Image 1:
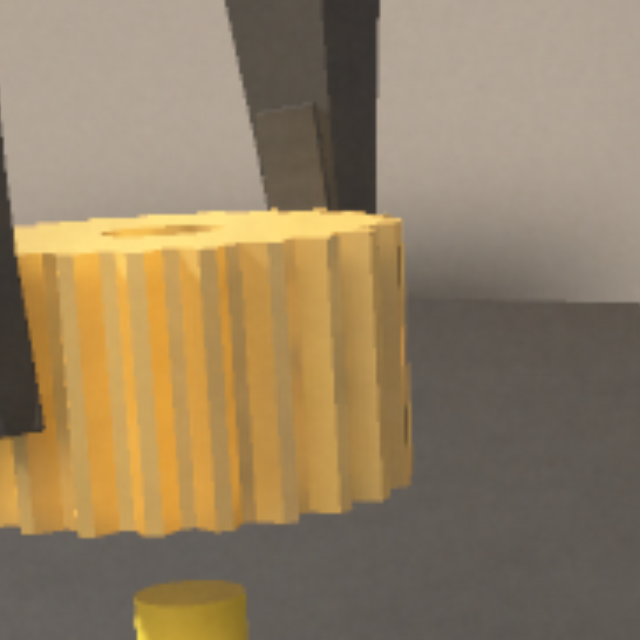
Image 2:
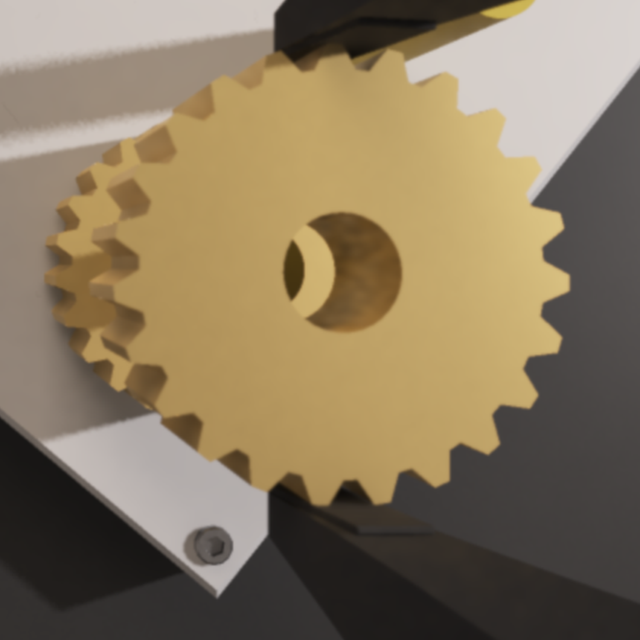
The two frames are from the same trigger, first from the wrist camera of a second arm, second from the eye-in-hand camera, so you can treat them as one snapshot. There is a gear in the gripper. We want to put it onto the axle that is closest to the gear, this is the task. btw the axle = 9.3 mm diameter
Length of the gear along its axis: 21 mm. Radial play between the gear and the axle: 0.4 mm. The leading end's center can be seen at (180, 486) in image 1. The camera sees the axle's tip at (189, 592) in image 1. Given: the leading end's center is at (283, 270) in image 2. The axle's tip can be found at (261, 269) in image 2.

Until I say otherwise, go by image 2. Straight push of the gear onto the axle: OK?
Yes. It's lined up and straight, so slide it straight on.
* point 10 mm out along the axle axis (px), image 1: (181, 476)
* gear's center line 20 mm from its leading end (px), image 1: (164, 244)
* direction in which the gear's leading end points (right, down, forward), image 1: [0.05, 0.97, 0.23]
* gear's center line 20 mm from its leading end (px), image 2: (339, 272)
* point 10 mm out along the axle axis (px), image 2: (284, 270)
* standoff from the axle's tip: 9.1 mm
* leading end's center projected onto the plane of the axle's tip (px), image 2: (263, 269)
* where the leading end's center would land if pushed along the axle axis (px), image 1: (188, 592)
